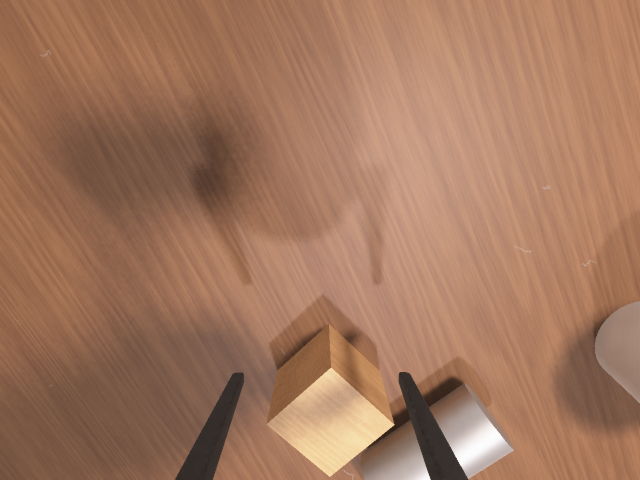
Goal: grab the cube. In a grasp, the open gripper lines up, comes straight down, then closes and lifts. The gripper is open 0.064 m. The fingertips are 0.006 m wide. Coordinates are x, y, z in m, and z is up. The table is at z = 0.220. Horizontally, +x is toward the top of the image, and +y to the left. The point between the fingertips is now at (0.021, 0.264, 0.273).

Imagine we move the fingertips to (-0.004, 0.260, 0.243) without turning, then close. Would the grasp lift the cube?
No.

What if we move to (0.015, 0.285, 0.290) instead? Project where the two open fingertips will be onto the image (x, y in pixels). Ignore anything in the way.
(177, 421) and (350, 421)

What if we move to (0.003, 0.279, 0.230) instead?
(233, 358) and (351, 358)

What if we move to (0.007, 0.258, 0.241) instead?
(270, 363) and (395, 363)
